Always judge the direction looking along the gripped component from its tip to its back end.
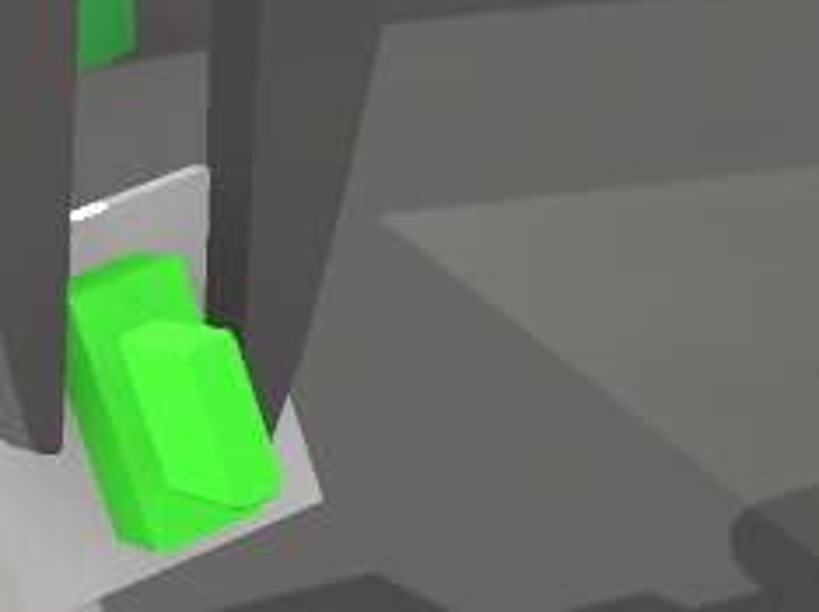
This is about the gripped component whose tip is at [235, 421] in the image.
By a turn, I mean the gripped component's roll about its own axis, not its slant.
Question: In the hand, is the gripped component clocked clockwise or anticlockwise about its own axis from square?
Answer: anticlockwise
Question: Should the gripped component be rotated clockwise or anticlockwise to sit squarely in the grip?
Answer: clockwise
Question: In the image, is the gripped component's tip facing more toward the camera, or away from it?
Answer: toward
